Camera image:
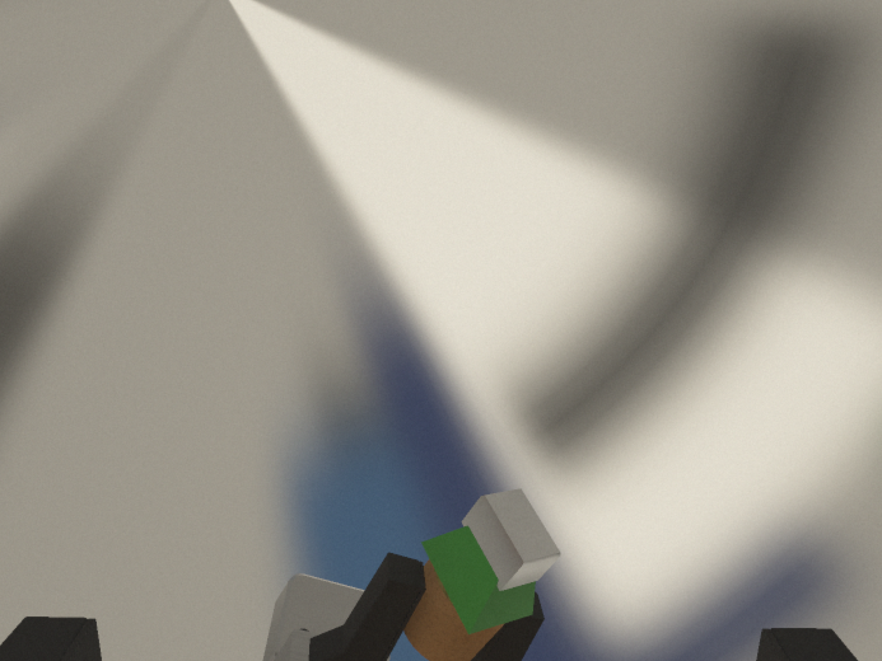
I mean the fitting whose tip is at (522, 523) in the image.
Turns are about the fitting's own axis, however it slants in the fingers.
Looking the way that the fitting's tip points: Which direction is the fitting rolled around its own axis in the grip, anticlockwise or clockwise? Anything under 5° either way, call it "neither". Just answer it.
Clockwise
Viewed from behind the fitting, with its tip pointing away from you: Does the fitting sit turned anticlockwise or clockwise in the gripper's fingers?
Clockwise
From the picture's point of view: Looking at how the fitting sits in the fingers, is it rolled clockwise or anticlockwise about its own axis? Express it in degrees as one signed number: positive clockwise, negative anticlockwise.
-29
